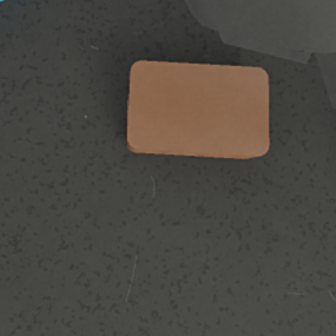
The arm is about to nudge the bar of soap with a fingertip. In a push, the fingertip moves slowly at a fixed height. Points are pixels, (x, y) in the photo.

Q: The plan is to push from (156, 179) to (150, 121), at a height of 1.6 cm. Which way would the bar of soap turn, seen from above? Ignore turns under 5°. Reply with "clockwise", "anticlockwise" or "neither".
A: clockwise

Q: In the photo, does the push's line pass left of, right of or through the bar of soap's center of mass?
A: Left of it

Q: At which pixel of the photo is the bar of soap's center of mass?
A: (194, 111)

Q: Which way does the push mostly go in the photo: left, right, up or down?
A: up
